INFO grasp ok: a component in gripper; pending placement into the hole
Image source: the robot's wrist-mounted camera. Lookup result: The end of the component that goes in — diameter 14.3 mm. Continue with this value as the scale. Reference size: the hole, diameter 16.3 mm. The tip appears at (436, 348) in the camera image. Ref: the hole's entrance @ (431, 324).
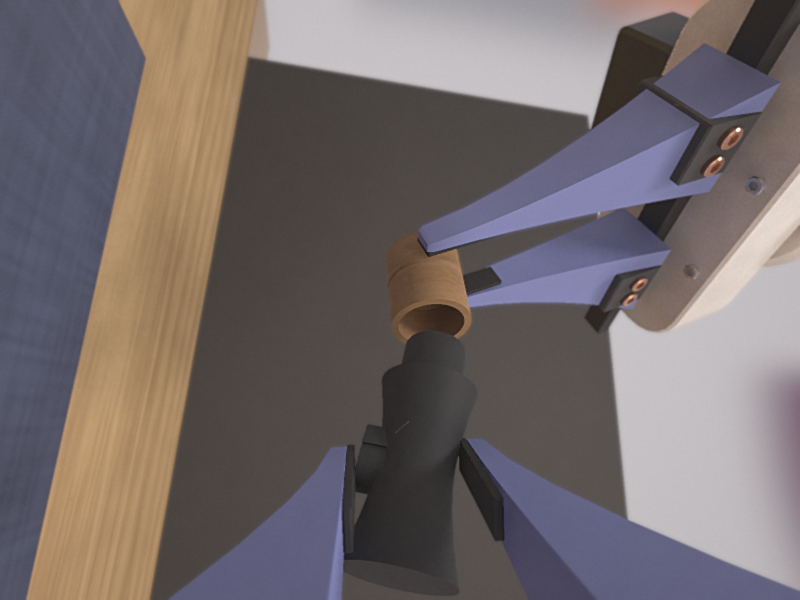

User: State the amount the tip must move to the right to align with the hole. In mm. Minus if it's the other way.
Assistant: -0.3
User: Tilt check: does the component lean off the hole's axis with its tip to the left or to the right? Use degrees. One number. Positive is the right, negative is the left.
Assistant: 15.0
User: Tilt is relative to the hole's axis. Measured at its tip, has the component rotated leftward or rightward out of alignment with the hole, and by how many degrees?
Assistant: Rightward, 15.0°
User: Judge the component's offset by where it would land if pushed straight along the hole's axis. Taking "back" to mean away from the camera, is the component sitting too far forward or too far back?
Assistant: too far forward
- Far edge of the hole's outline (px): (434, 342)
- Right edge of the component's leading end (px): (465, 350)
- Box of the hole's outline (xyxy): [398, 303, 464, 343]
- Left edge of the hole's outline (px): (398, 329)
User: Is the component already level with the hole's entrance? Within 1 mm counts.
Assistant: No
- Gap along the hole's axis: 8.1 mm
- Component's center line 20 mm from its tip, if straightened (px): (448, 430)
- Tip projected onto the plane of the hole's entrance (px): (432, 320)
